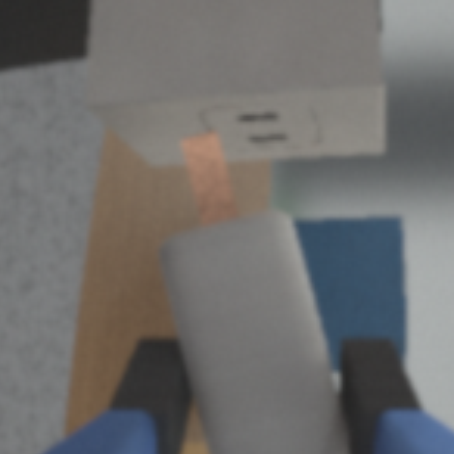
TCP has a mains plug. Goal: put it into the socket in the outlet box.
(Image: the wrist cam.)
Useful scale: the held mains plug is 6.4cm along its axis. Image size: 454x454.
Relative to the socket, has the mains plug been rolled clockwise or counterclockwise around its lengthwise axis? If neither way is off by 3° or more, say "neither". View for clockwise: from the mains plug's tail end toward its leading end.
Clockwise
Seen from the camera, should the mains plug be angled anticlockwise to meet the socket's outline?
Yes
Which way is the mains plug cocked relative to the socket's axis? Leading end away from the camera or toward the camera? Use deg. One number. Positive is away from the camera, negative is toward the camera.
2
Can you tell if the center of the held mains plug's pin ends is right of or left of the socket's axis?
Left
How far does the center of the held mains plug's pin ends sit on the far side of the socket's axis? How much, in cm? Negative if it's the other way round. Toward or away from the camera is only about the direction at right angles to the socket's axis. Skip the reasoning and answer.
-0.96
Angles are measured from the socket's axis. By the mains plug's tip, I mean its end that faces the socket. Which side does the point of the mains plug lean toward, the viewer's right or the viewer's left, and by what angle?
The viewer's left, 14°
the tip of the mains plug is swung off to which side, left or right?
left
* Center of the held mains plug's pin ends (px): x=202, y=147
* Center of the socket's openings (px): x=262, y=128
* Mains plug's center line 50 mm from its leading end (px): x=272, y=421
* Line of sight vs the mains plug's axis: 71°
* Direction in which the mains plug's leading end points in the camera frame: [-0.25, -0.96, 0.11]
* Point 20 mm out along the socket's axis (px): x=264, y=228
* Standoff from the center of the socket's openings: 0.69 cm
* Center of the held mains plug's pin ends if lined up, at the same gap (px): x=263, y=162
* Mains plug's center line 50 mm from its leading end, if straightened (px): x=202, y=430
